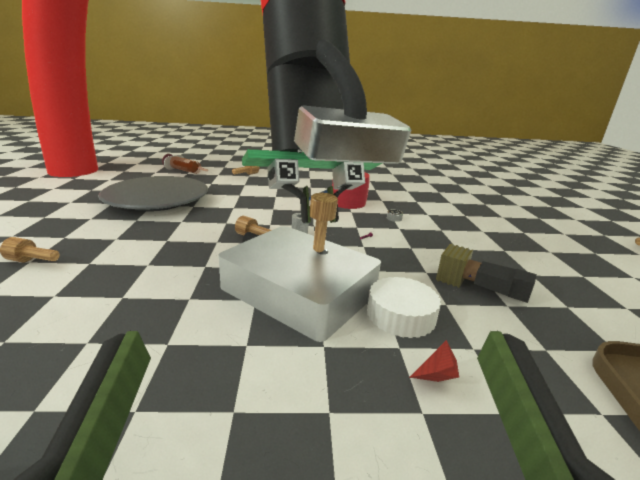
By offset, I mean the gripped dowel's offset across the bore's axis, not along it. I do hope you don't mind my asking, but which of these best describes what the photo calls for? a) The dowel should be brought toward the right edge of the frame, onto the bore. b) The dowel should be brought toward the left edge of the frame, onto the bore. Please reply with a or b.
a

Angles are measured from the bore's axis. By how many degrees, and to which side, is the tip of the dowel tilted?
3° to the left
